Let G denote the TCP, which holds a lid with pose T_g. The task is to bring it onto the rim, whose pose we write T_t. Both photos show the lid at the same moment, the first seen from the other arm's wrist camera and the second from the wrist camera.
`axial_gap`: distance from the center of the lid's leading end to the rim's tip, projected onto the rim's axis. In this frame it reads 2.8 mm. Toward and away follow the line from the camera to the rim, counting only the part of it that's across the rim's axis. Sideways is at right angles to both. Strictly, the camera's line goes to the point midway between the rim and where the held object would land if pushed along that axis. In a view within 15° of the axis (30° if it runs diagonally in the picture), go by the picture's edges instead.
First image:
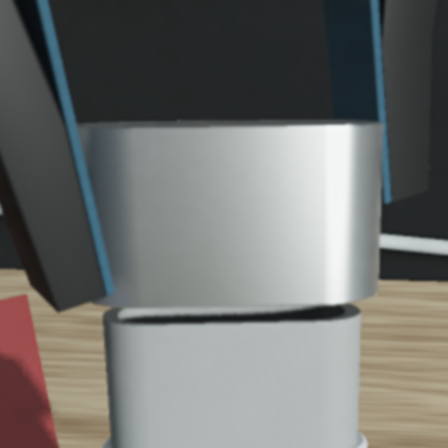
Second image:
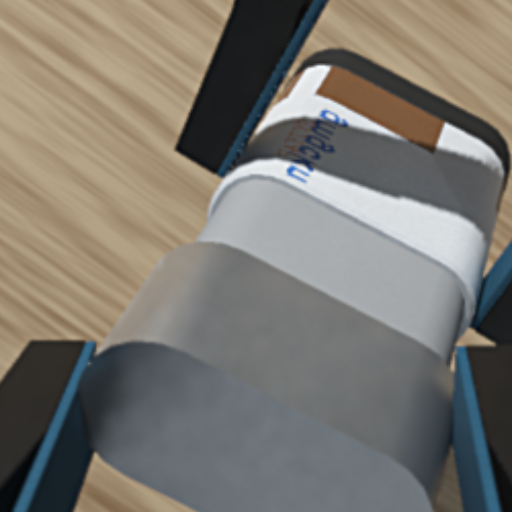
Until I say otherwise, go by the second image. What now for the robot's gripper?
It's lined up and straight, so slide it straight on.
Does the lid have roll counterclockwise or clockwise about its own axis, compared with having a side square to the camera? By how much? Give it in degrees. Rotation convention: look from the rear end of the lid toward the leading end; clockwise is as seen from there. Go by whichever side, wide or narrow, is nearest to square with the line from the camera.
4.4° clockwise
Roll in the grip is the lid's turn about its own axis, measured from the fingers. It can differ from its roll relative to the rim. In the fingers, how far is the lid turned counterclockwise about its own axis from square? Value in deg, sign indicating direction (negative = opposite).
-24.1
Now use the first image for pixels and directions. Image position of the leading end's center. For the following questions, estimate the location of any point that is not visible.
(231, 292)
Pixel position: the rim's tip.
(232, 311)
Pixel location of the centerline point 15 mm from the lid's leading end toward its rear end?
(229, 185)
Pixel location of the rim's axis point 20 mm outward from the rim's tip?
(229, 169)
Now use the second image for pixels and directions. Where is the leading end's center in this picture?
(300, 353)
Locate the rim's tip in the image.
(306, 340)
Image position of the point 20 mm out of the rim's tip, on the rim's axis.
(265, 432)
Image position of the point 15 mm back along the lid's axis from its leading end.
(270, 422)
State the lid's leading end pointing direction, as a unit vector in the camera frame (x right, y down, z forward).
[0.22, -0.51, 0.83]
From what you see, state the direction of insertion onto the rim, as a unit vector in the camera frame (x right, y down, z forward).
[0.22, -0.51, 0.83]
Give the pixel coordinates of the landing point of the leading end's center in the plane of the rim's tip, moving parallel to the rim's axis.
(305, 342)
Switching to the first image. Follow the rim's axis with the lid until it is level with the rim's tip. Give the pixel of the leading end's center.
(232, 311)
